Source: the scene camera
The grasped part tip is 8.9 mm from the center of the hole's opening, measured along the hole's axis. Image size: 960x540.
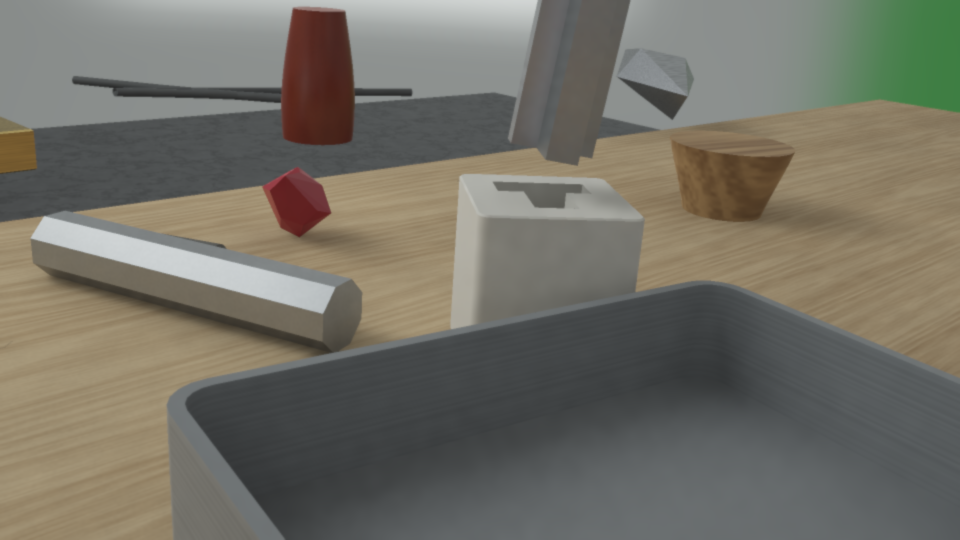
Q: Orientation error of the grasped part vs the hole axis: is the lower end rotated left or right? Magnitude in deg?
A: Left, 7°
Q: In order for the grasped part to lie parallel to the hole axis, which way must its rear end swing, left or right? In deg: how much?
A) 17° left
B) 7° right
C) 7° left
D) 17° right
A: C
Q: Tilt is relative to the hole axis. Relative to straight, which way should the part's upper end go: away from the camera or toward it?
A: Its upper end should go toward the camera.
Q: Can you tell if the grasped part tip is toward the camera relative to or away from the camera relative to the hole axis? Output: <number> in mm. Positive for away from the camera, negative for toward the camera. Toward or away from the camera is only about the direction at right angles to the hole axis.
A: 1.5
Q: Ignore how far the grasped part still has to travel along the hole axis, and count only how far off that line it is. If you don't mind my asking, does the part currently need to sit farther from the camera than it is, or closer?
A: closer
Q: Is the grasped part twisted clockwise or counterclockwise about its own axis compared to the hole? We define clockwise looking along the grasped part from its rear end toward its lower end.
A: Clockwise
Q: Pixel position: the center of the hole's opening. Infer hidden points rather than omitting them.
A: (547,194)
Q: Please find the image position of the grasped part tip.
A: (554,154)
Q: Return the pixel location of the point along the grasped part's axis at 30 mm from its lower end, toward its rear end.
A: (586,14)
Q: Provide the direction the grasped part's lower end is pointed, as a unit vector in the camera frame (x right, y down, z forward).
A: [-0.20, 0.93, 0.29]
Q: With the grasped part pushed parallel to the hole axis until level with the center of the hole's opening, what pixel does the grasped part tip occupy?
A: (550,193)
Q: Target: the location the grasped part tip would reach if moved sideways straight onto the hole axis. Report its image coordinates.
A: (550,155)
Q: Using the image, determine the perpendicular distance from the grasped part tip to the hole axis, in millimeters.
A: 1.6 mm
